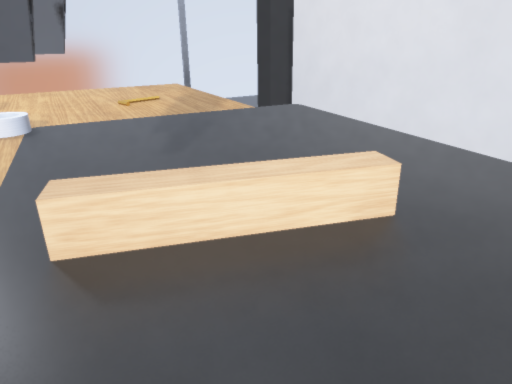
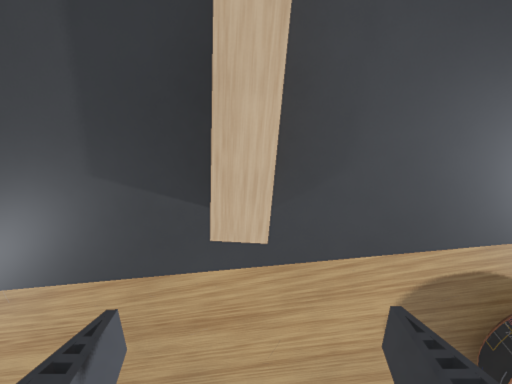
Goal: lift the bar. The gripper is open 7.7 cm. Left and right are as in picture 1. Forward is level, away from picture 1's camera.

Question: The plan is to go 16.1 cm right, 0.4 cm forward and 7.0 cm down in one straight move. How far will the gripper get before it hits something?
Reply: About 14.7 cm
